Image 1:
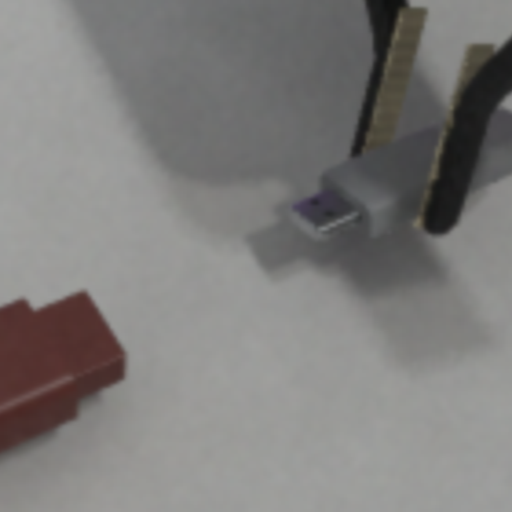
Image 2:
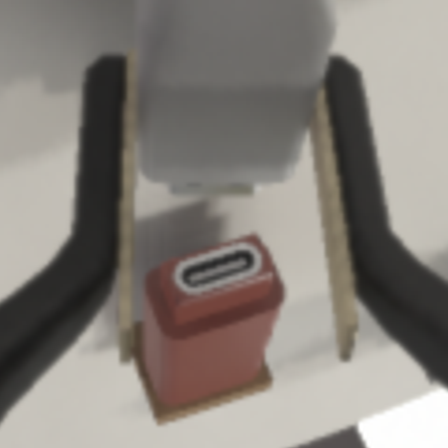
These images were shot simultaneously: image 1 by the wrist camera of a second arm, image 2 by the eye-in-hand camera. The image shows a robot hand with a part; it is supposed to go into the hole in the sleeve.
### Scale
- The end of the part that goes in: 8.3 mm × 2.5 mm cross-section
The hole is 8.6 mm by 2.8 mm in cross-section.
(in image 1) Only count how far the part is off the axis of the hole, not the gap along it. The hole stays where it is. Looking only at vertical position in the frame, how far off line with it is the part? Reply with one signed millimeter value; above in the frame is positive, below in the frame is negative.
+3.2 mm
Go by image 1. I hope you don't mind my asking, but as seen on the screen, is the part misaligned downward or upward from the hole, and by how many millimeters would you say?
Upward, 3.2 mm
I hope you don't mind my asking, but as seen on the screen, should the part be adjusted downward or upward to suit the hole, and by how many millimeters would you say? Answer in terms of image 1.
Downward, 3.2 mm
